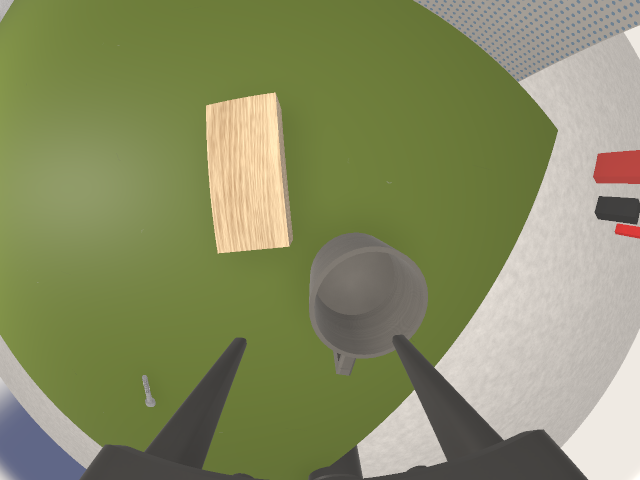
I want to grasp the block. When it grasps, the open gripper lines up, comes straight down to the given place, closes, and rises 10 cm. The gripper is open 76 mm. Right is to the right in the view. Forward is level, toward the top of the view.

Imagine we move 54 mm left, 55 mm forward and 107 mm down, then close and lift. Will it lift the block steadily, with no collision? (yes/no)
yes

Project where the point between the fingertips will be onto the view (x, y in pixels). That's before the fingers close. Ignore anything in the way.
(255, 220)

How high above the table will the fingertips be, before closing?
12 mm

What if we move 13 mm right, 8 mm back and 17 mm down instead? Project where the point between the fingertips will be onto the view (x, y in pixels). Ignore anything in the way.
(341, 339)

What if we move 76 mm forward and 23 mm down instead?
(318, 191)

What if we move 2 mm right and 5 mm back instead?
(323, 351)

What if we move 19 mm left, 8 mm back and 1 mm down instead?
(284, 354)

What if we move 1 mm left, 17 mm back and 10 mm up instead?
(318, 380)

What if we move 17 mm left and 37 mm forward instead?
(283, 273)

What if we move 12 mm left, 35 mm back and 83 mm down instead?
(303, 328)
